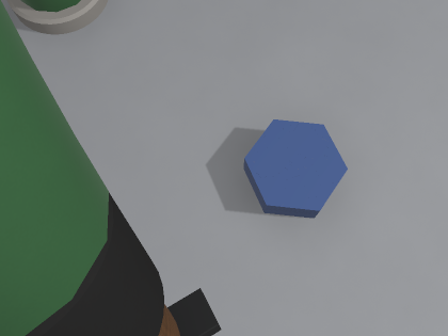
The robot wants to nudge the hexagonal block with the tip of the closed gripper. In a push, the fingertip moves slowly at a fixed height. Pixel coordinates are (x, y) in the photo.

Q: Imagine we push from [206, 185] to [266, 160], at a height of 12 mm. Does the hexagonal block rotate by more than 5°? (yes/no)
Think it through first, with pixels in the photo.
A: In the photo, it goes mostly right.
The center of mass is at [293, 168].
The push's line passes above the center of mass.
Pushing right, above the center of mass, turns it clockwise.
Answer: yes
